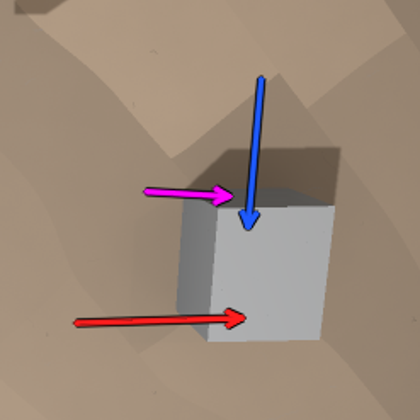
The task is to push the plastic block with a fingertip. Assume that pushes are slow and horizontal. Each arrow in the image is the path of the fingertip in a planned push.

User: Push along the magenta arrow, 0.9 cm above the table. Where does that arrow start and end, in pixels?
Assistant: From (146, 191) to (229, 196)

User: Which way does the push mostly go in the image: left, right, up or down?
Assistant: right

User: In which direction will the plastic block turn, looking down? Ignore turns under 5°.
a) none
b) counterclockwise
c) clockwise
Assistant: c
